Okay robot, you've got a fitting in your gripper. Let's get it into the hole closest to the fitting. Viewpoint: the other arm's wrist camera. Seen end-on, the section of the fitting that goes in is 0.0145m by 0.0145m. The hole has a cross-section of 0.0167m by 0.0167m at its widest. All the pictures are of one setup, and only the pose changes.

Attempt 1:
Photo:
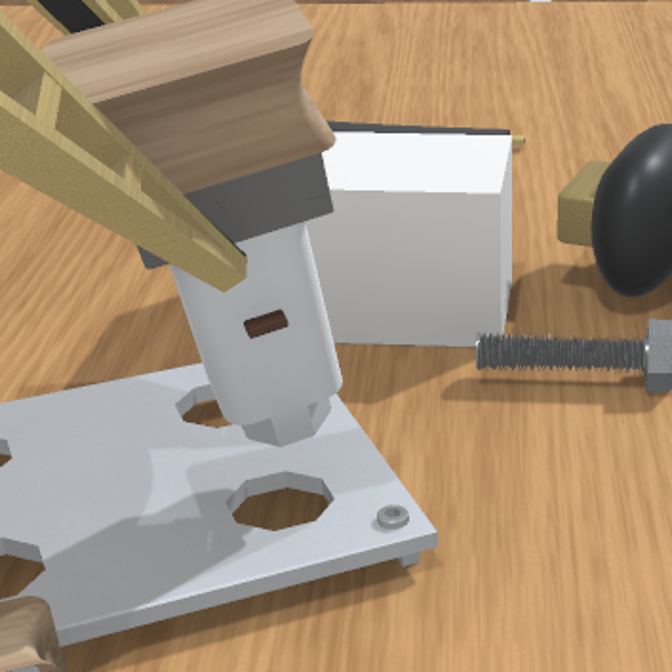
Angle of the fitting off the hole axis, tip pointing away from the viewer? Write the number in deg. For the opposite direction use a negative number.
13

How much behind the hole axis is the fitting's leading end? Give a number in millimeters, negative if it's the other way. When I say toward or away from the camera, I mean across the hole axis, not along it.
6.3
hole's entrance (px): [280, 500]
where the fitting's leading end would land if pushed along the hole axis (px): [292, 478]

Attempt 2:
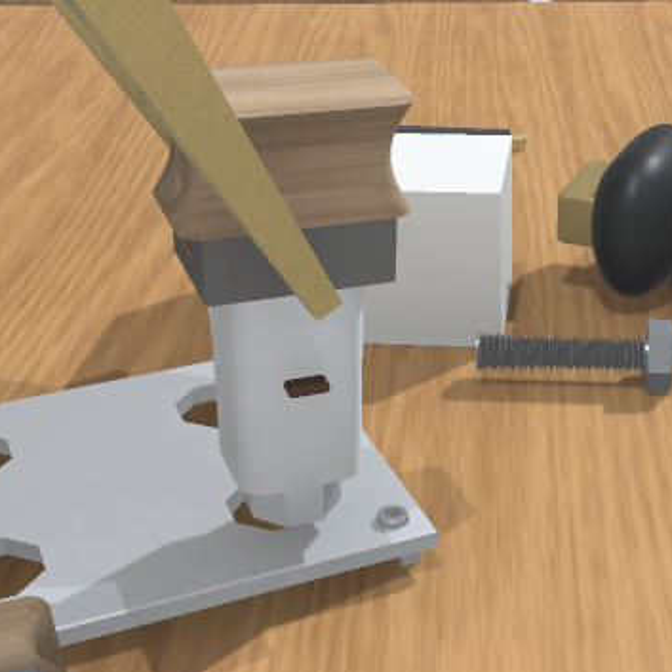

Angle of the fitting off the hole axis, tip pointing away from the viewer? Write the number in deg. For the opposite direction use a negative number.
4

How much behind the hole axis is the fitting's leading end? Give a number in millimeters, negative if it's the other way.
-7.2
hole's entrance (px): [280, 500]
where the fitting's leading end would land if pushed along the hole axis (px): [294, 522]

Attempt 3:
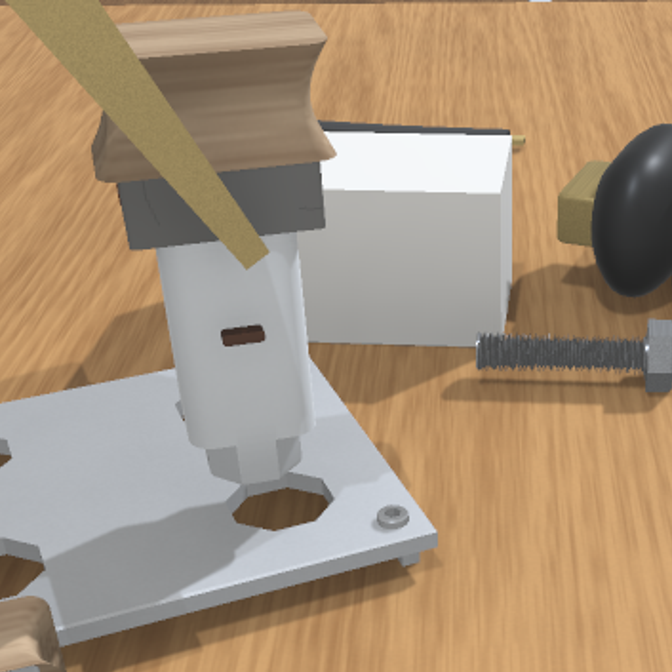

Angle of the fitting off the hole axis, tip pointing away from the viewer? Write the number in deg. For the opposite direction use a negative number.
0

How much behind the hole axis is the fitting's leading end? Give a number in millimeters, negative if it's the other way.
-0.8
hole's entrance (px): [280, 500]
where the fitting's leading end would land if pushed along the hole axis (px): [260, 505]
